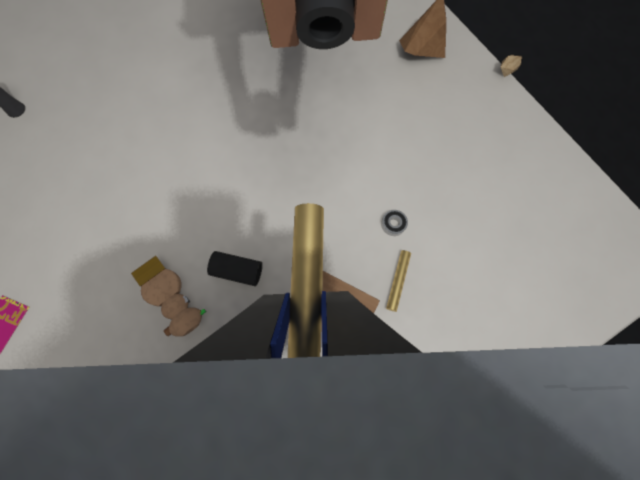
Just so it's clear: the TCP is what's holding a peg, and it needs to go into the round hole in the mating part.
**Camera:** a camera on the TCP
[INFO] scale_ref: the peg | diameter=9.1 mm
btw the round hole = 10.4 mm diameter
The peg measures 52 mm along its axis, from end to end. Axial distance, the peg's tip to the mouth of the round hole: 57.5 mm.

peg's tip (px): (309, 208)
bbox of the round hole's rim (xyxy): [309, 17, 341, 41]
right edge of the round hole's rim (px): (341, 28)
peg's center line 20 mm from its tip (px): (307, 272)
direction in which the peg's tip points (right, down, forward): [0.03, -0.96, 0.28]
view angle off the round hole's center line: 51.4°
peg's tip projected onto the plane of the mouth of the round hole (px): (302, 39)
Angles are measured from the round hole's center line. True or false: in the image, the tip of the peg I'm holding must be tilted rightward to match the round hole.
False
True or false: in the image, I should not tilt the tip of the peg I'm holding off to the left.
False
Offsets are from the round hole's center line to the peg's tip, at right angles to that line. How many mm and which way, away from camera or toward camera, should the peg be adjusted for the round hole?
3.6 mm toward the camera.
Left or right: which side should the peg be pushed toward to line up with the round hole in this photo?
right
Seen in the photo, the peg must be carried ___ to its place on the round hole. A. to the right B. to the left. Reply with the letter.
A
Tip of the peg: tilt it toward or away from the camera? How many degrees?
Toward, 8.3°
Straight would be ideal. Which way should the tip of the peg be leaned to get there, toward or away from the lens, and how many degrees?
Toward the lens, 8.3°
